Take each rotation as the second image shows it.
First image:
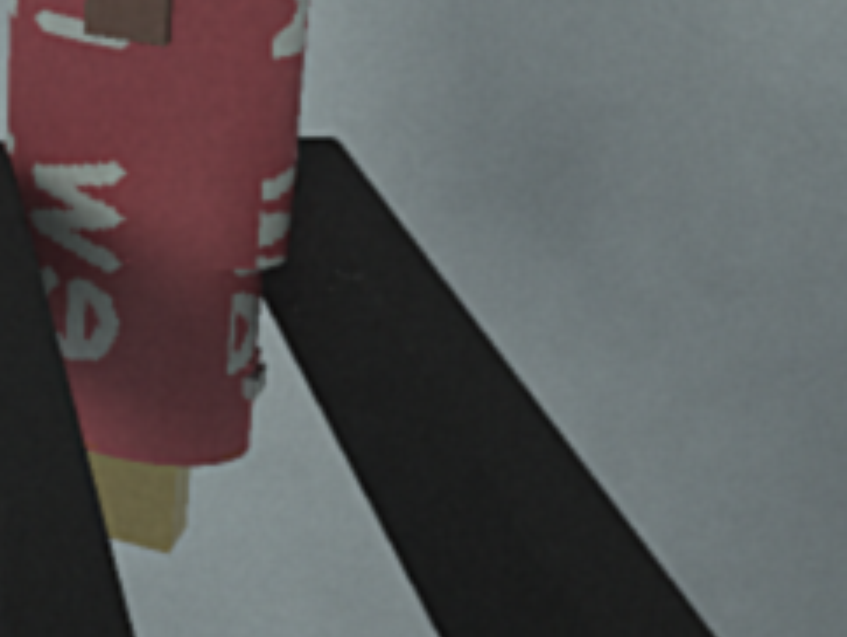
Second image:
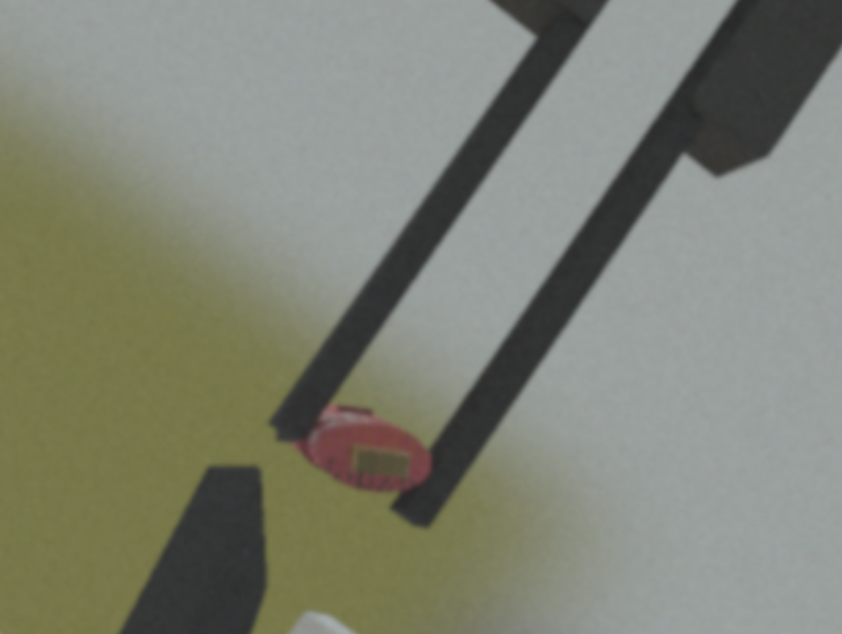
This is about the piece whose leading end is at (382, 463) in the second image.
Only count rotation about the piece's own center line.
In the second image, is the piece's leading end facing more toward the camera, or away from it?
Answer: toward

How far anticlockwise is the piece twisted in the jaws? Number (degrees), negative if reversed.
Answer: 27

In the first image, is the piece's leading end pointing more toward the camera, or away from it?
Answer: away
